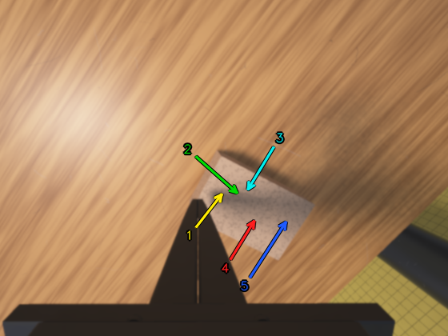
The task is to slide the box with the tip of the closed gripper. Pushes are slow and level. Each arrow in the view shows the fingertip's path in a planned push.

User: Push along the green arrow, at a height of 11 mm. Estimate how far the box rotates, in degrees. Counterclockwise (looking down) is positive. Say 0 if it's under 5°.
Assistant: 0
